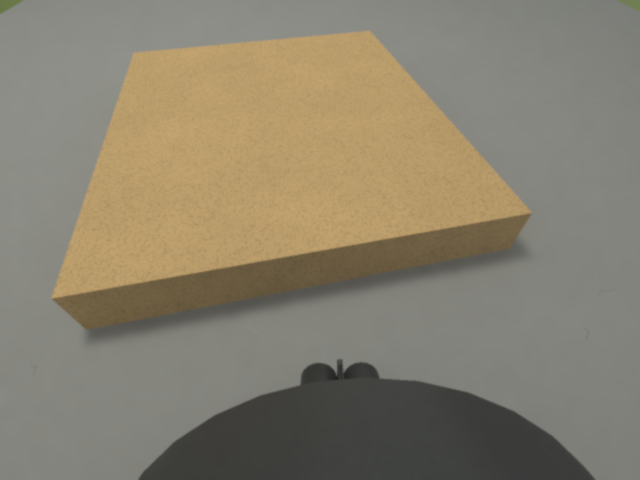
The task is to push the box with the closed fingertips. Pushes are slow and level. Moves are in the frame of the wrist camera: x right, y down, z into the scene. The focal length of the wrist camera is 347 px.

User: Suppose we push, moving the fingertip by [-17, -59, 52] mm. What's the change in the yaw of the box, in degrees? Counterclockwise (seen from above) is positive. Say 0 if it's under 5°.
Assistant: 0

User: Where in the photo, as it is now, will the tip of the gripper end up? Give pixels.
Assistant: [298, 210]
